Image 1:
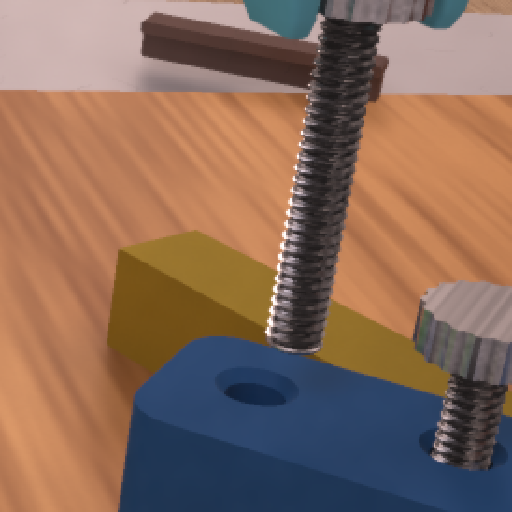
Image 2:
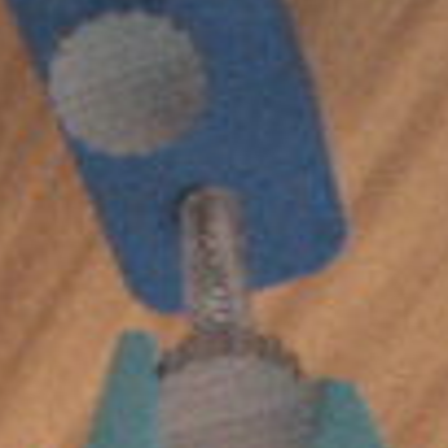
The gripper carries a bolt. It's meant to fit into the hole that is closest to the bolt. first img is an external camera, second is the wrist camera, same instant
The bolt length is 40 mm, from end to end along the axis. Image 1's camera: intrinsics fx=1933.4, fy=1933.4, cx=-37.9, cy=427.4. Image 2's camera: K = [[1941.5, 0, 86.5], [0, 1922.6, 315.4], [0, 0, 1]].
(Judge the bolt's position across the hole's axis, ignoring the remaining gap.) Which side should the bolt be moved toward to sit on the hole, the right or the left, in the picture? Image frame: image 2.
left
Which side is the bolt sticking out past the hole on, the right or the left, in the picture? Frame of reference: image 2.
right
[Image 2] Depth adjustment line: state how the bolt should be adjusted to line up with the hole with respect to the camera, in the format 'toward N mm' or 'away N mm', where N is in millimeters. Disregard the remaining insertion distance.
away 4.0 mm
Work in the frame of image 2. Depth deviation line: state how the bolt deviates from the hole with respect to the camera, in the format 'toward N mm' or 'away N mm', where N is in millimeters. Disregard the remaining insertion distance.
toward 4.0 mm
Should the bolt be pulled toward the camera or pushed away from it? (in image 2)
pushed
